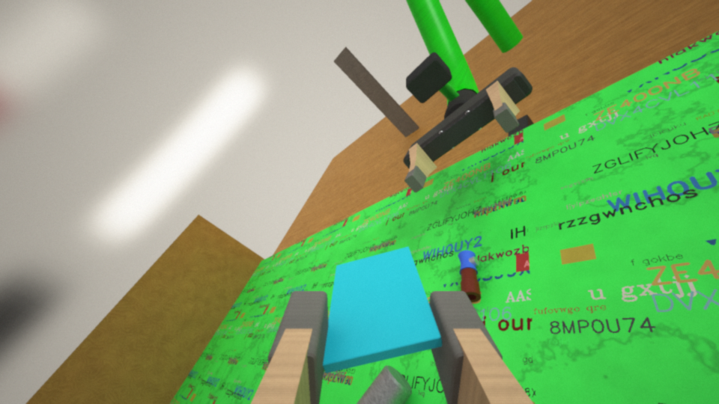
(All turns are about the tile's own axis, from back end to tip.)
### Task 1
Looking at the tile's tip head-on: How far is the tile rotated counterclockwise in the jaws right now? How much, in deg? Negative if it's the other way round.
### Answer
-16
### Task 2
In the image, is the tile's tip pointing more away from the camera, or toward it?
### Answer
Away
